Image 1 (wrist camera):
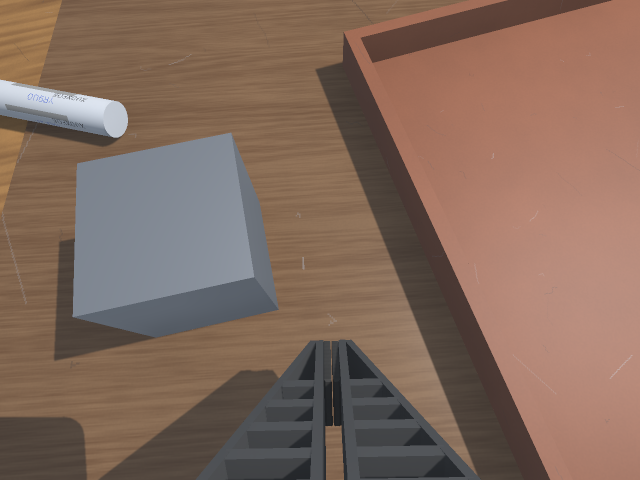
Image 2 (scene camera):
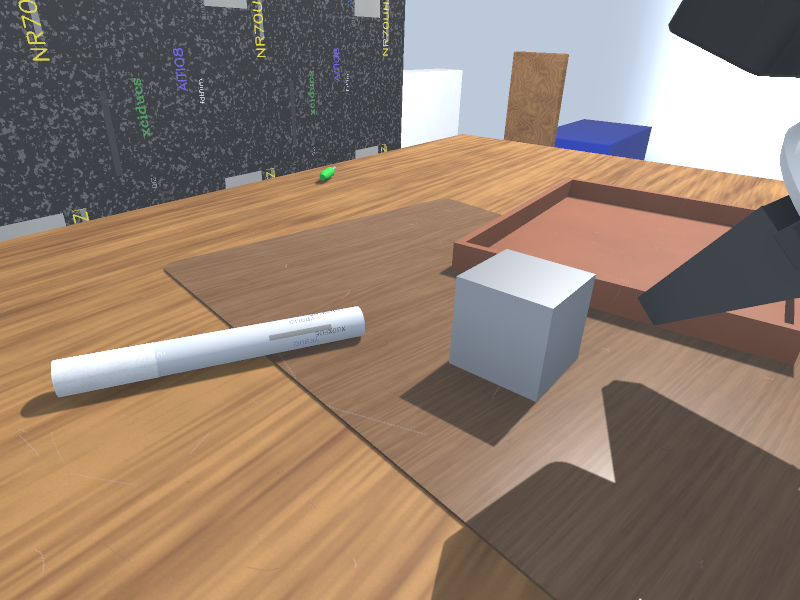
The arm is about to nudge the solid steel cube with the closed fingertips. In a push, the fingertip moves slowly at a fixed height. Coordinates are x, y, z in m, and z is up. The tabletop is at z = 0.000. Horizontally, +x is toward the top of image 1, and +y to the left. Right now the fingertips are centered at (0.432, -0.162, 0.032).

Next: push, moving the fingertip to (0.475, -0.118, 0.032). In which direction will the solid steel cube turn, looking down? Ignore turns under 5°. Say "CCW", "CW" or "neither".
CCW

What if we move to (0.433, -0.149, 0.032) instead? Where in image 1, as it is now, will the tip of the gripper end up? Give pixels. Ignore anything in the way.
(284, 359)

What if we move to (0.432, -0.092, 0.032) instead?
(86, 362)

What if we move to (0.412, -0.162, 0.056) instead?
(332, 462)

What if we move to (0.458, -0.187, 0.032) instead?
(412, 273)
